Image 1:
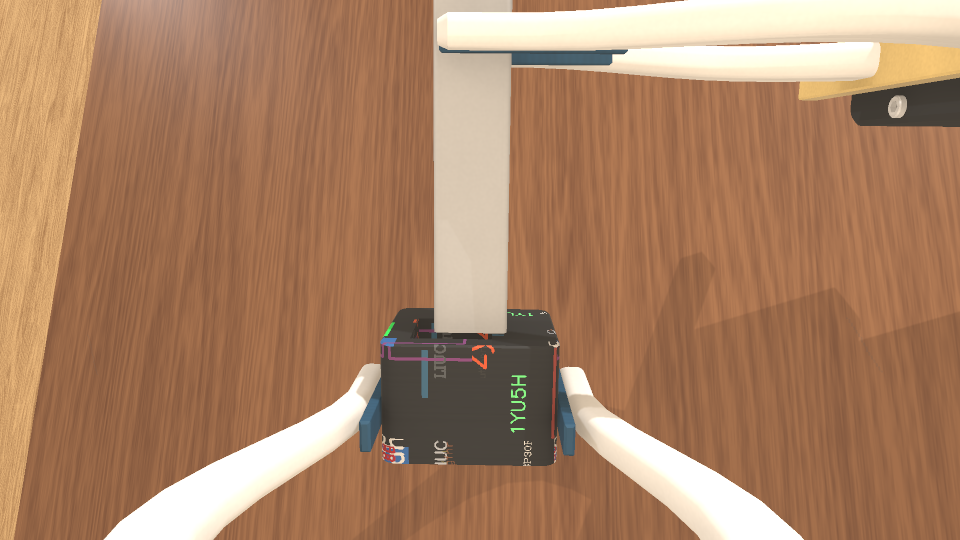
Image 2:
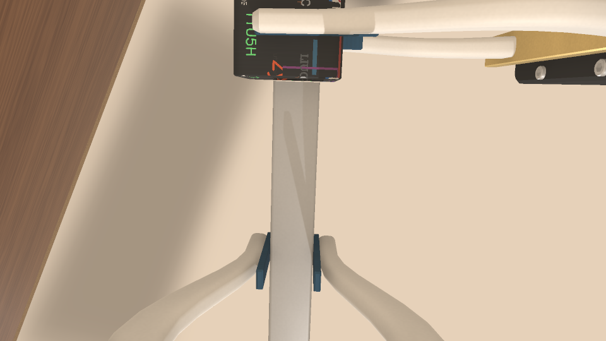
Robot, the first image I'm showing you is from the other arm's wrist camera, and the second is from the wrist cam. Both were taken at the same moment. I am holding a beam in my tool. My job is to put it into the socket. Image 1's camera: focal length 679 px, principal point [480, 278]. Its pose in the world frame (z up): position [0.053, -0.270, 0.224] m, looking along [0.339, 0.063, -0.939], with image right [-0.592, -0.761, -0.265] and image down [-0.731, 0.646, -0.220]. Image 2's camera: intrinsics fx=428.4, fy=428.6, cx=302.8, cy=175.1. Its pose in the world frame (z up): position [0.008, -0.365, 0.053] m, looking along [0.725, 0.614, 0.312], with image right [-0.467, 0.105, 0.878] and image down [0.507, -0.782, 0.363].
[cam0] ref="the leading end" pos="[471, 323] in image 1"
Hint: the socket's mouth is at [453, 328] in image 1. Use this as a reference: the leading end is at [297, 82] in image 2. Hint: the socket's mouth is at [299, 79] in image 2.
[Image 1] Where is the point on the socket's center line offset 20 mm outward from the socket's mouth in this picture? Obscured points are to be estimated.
[453, 236]
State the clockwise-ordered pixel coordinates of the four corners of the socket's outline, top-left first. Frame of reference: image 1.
[418, 318], [492, 319], [491, 339], [410, 338]
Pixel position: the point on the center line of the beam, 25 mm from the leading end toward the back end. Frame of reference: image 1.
[472, 208]
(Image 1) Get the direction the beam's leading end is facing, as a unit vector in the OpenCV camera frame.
[-0.01, 0.98, 0.18]
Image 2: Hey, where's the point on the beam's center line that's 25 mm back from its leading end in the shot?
[295, 155]
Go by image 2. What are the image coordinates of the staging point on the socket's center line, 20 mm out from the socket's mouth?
[297, 137]
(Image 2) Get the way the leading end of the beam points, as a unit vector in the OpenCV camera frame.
[0.03, -0.98, -0.19]
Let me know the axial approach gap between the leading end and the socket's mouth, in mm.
0.9
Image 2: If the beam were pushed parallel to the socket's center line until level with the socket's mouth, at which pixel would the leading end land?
[297, 79]
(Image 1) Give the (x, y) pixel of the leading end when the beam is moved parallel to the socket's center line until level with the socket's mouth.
[471, 327]
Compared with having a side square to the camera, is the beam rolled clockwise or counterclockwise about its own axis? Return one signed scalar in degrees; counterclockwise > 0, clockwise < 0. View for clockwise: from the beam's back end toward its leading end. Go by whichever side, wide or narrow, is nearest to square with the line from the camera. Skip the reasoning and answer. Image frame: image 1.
-2
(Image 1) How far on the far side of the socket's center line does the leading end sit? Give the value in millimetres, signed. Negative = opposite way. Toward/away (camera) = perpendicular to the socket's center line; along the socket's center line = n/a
0.4
